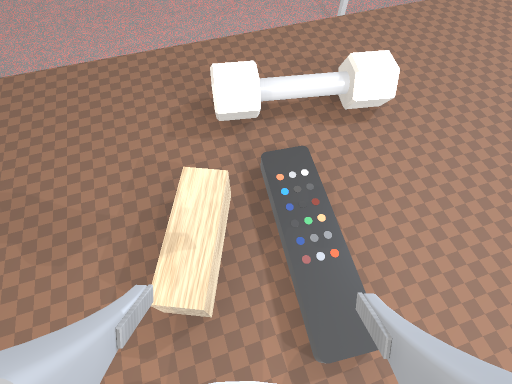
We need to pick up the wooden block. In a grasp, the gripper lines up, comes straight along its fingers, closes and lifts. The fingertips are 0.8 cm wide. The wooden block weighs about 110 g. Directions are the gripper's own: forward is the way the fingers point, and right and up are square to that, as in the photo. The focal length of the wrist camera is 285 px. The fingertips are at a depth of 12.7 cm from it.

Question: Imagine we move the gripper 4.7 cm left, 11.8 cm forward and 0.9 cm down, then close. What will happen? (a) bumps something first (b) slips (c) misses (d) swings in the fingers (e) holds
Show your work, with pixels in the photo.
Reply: Open fingertips: (149, 227) and (254, 231)
Their height above the table: 1.5 cm
Way in: clear.
The fingers overlap it by 3.9 cm from their tips.
Width at the pads: 3.9 cm
Once gripped, the pads press on it head-on.
Weight: about 110 g
Center of mass: (196, 238)
The pads can hold that.
Answer: e
